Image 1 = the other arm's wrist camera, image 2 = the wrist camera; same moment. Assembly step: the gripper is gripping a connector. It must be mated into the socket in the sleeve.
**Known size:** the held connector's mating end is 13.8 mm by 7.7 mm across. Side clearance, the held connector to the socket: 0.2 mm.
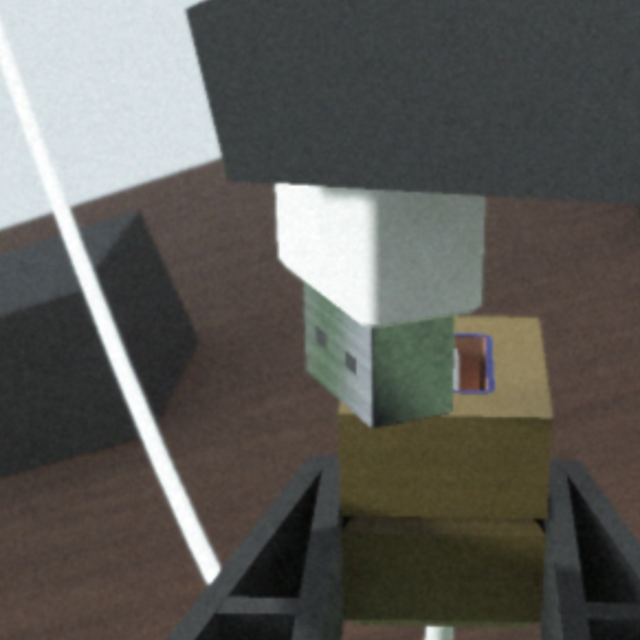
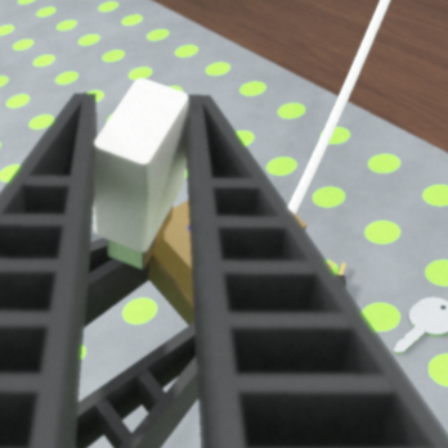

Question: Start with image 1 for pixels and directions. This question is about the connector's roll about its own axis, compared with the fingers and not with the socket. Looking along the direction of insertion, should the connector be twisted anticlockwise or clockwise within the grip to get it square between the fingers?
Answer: anticlockwise

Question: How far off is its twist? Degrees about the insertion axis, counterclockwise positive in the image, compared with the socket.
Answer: +28

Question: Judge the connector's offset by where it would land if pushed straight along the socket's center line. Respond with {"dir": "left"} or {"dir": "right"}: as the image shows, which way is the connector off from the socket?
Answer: {"dir": "left"}

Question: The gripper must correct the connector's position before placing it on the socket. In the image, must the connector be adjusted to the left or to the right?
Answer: To the right

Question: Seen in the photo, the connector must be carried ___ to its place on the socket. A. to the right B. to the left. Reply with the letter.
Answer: A

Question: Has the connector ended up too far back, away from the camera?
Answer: No
